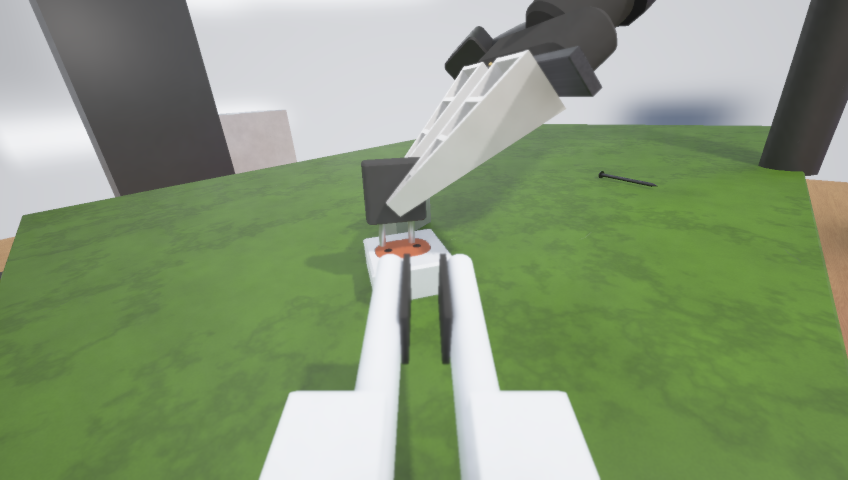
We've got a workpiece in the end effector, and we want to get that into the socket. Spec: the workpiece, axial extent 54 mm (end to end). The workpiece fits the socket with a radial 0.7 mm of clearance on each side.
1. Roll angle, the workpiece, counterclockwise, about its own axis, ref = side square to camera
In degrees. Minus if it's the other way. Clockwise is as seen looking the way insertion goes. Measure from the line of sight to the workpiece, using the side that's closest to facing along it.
8
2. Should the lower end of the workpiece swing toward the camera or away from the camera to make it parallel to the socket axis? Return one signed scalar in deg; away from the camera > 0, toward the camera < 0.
-1
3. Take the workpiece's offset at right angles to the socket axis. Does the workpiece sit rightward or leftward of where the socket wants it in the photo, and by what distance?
Leftward, 3 mm
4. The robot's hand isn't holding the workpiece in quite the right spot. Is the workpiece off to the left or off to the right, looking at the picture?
It's off to the left.
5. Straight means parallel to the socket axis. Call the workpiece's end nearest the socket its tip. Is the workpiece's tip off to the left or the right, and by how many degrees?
The left, 3°
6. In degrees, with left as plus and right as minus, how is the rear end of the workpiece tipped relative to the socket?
-3°
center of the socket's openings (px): (402, 248)
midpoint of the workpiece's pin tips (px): (397, 244)
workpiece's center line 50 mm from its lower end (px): (393, 167)
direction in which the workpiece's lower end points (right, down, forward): [0.02, 0.92, 0.40]
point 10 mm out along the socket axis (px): (401, 234)
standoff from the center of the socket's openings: 3 mm
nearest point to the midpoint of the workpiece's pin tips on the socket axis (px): (402, 244)
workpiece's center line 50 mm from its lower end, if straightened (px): (389, 167)
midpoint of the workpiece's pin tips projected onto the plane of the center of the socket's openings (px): (397, 248)
